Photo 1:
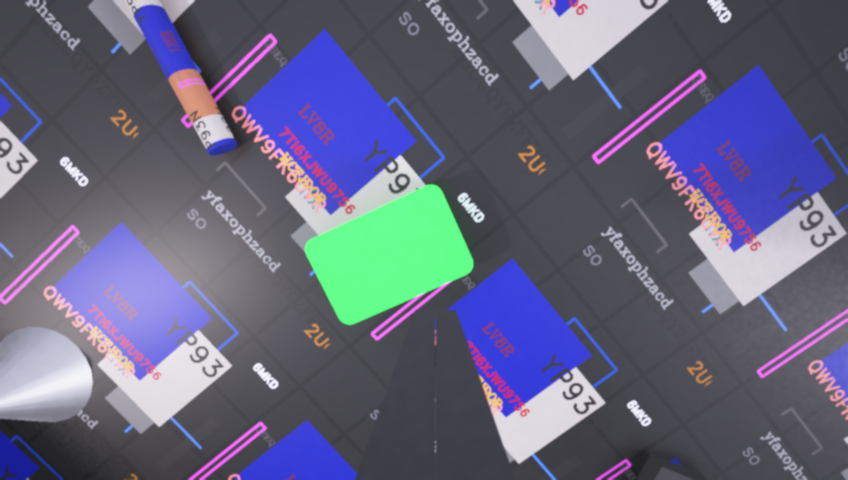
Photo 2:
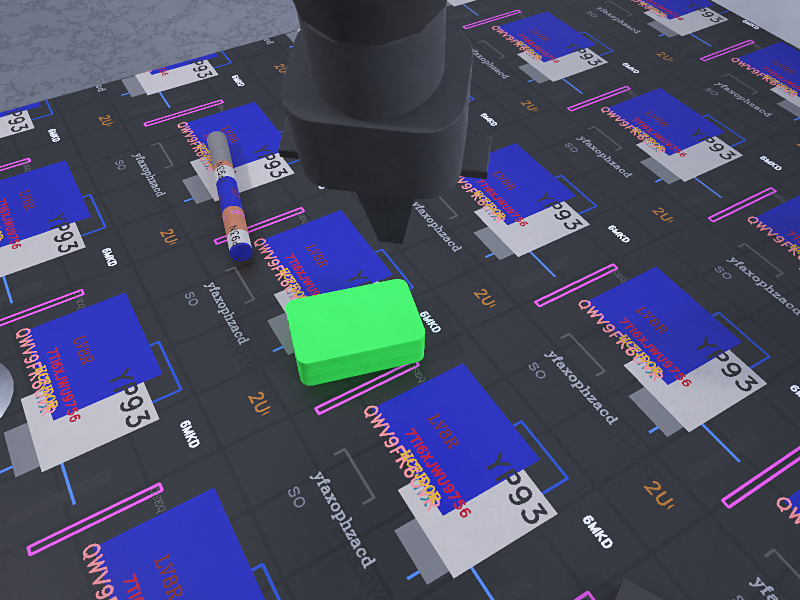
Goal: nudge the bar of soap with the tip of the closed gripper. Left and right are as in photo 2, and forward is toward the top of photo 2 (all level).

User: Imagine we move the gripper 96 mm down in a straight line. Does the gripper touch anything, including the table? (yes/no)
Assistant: yes
